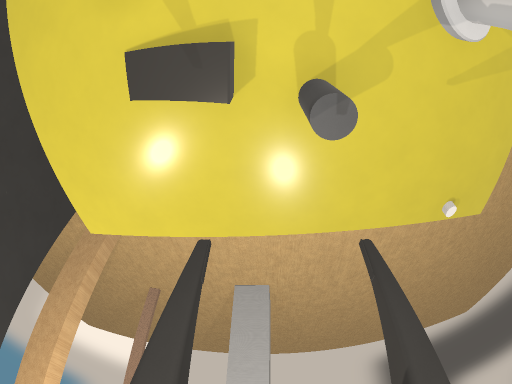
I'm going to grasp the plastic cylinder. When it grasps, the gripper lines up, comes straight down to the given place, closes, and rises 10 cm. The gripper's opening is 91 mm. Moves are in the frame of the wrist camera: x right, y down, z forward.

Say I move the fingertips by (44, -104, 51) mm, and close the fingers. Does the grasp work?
Yes
